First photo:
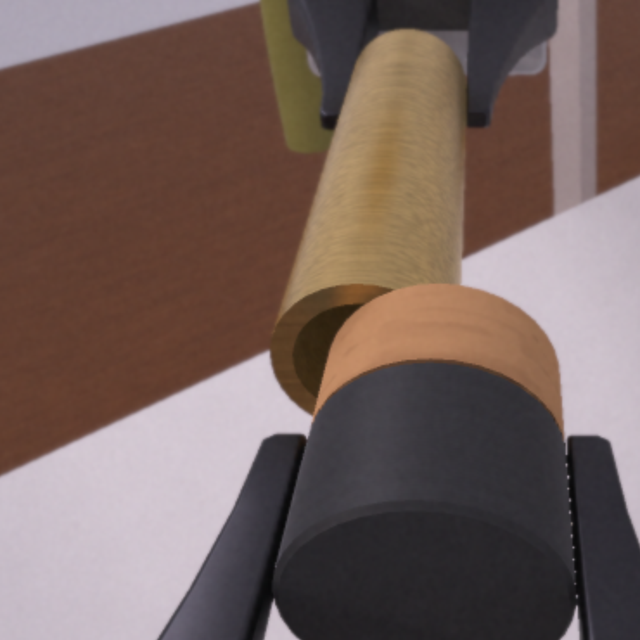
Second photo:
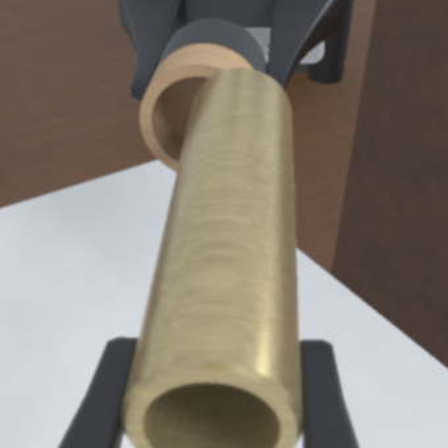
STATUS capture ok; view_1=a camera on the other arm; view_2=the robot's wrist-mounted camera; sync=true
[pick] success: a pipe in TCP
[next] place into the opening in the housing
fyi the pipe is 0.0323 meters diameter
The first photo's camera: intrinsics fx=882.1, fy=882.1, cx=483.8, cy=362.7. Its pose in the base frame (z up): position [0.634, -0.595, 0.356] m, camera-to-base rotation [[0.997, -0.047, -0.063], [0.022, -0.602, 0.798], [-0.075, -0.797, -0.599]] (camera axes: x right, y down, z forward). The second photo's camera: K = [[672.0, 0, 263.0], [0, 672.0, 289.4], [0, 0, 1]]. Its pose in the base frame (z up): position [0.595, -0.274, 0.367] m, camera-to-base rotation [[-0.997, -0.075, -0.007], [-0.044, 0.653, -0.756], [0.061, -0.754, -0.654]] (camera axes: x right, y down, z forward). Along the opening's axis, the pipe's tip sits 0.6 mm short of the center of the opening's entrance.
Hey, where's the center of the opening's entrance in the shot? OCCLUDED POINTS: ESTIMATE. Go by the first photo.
(443, 380)
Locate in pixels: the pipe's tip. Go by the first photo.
(364, 362)
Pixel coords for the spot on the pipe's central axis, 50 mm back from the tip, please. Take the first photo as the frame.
(388, 219)
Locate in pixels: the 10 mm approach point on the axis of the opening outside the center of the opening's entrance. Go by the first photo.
(446, 344)
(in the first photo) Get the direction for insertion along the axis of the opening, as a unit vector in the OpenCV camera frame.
[-0.02, 0.63, -0.78]
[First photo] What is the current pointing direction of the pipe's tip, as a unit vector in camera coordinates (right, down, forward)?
[0.01, 0.62, -0.78]
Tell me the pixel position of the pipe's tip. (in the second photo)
(241, 116)
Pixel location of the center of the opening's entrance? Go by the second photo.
(201, 125)
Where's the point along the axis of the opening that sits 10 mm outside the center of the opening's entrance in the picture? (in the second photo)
(197, 138)
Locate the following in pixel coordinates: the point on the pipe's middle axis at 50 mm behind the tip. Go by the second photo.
(233, 199)
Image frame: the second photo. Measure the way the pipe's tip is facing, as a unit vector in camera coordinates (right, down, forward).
[0.02, -0.64, 0.77]
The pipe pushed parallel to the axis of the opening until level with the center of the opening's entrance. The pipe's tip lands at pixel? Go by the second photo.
(241, 116)
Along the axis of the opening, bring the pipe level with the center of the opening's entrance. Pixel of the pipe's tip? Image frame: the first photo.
(364, 365)
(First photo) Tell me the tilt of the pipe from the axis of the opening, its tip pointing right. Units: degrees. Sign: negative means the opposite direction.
1
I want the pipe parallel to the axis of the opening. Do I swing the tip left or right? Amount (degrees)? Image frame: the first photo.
left, 1 degree
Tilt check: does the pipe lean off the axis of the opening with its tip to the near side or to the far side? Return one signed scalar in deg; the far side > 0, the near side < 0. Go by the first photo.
-1
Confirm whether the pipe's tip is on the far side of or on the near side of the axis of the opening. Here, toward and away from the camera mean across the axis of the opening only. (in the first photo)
near side
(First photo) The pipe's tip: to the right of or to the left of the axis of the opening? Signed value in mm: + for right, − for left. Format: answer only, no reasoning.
-14
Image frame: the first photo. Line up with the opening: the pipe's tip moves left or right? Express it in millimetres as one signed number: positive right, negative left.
14
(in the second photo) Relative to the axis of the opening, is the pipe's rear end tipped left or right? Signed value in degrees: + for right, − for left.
2
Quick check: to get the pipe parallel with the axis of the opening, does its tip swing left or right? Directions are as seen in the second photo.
right
